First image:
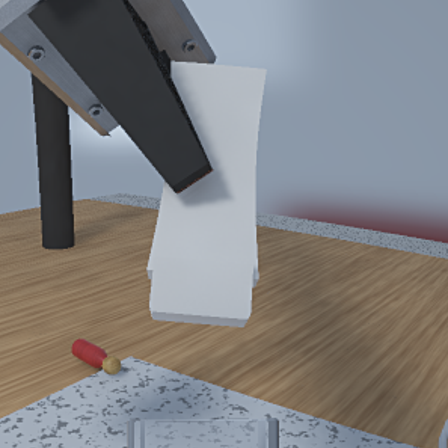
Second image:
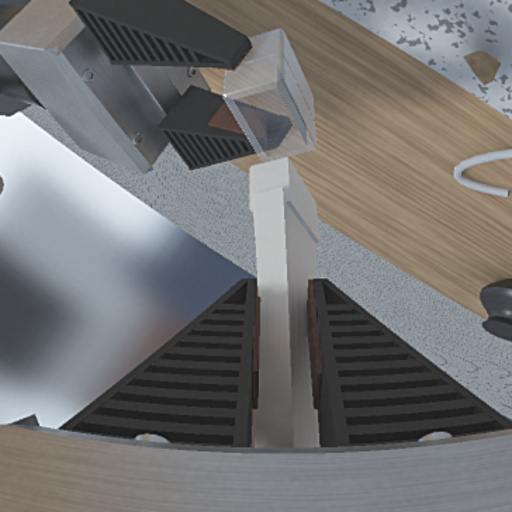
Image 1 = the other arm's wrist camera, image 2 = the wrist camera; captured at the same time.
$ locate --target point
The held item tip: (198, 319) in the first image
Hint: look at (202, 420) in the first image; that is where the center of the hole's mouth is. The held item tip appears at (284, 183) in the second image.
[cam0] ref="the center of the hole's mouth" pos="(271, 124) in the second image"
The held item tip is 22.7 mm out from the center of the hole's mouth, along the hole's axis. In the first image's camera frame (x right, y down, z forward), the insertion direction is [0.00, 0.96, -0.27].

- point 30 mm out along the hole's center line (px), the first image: (201, 283)
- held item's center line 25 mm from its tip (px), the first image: (207, 216)
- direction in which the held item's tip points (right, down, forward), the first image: [-0.09, 0.96, -0.27]
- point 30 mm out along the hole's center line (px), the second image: (271, 211)
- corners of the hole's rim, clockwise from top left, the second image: (233, 99), (277, 87), (307, 147), (267, 157)
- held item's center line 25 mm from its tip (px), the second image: (288, 274)
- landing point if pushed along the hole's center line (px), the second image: (283, 119)
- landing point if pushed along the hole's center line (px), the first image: (199, 420)

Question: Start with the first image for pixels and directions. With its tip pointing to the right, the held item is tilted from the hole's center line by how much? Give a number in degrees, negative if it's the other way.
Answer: -5

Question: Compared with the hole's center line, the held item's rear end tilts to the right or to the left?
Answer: right

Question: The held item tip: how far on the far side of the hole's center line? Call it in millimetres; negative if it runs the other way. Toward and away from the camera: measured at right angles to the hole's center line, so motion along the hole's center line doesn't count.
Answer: +3.8

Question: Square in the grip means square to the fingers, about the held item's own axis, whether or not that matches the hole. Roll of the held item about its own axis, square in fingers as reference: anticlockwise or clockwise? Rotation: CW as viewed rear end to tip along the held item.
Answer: anticlockwise

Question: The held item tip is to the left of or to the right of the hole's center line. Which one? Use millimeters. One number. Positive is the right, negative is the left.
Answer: -0.6
